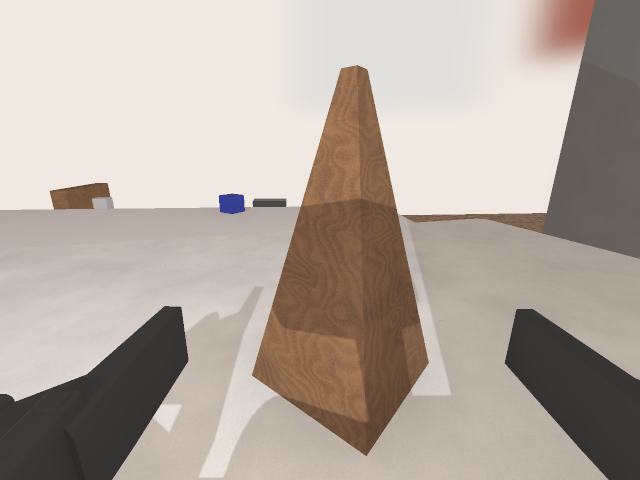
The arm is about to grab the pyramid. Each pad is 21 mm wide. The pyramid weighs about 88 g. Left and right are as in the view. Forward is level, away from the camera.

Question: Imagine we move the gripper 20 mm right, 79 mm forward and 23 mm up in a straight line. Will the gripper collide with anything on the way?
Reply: No.
